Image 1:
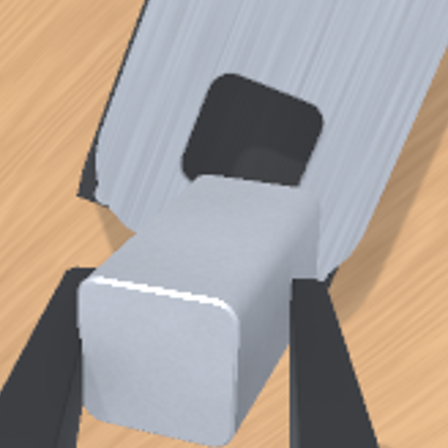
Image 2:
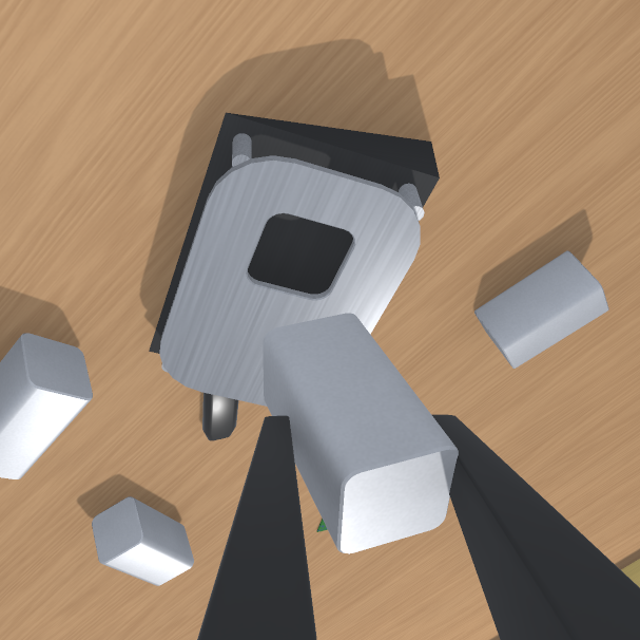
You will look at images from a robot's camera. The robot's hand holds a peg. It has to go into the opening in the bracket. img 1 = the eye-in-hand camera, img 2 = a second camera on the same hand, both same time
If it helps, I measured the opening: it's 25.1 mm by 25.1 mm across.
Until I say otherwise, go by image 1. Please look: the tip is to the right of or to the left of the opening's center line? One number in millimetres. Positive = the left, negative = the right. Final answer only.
0
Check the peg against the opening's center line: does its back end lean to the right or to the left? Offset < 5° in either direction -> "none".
left
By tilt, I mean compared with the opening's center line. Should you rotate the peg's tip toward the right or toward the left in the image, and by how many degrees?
Toward the left, 18°
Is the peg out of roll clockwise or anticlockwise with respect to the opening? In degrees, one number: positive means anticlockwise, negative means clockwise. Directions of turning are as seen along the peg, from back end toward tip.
19
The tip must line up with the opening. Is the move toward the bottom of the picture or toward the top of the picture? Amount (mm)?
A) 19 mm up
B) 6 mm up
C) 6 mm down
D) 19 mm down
B
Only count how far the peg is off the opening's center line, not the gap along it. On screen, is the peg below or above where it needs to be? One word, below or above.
below
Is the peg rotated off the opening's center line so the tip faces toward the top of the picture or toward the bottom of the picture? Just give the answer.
up
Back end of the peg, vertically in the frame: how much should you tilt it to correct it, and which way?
5°, up
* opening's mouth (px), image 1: x=251, y=144
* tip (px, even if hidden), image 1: x=253, y=243
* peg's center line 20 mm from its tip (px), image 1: x=212, y=294
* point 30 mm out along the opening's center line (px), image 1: x=252, y=181
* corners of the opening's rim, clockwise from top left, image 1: x=217, y=66, x=331, y=111, x=285, y=220, x=173, y=177
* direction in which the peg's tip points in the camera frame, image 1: [0.33, -0.38, 0.86]
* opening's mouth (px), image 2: x=299, y=258
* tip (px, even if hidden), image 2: x=309, y=359
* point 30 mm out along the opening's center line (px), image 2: x=306, y=332
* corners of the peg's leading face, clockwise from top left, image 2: x=264, y=330, x=356, y=311, x=350, y=385, x=265, y=405
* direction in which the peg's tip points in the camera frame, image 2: [-0.30, -0.54, 0.78]
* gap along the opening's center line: 46 mm
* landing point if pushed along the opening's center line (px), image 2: x=299, y=239
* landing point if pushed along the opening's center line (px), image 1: x=252, y=174
